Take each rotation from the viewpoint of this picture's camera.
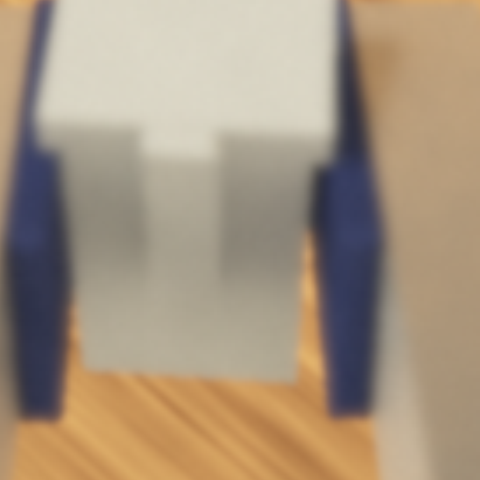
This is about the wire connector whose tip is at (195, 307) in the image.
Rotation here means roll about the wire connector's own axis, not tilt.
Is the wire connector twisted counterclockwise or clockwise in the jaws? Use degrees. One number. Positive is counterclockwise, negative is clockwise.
-5
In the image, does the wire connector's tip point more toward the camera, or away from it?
Away
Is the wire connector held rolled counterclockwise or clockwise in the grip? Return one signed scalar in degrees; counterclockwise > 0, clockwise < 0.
-5
